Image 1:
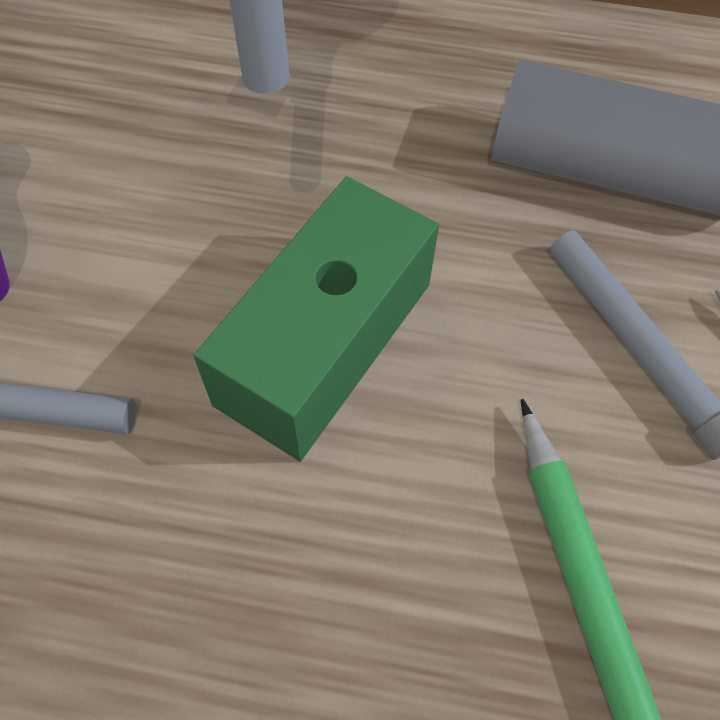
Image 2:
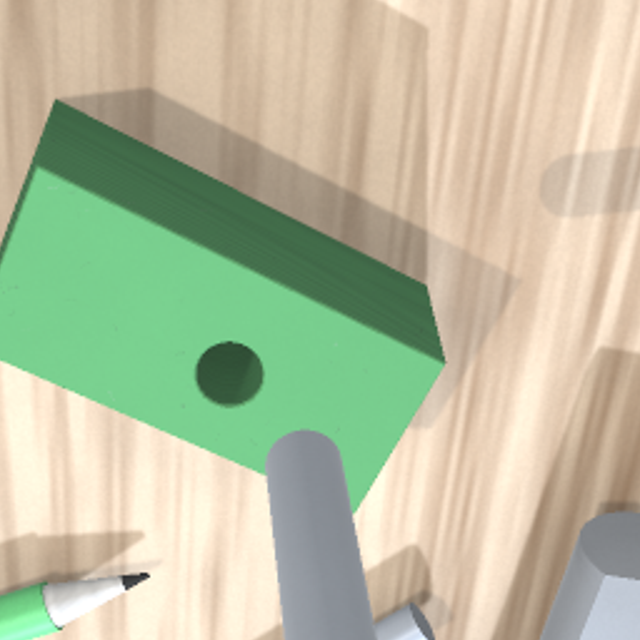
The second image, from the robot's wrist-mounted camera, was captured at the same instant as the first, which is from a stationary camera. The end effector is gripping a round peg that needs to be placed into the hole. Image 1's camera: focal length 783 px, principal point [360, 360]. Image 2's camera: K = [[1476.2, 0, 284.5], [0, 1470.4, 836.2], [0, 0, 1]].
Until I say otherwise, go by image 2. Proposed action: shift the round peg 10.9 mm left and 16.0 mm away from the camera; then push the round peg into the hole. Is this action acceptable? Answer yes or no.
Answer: Yes. It's already straight, so go ahead.
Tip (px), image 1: [266, 77]
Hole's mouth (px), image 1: [335, 276]
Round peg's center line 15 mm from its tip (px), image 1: [258, 19]
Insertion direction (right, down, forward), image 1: [-0.01, 0.46, 0.89]
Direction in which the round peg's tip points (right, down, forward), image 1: [0.00, 0.50, 0.87]
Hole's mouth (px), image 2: [229, 374]
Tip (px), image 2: [303, 465]
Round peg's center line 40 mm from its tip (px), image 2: [328, 627]
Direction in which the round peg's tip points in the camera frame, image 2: [-0.06, -0.66, 0.74]
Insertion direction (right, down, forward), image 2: [-0.03, -0.68, 0.73]
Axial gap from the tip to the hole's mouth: 62.0 mm
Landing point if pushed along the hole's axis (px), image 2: [289, 283]
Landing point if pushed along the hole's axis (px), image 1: [285, 242]
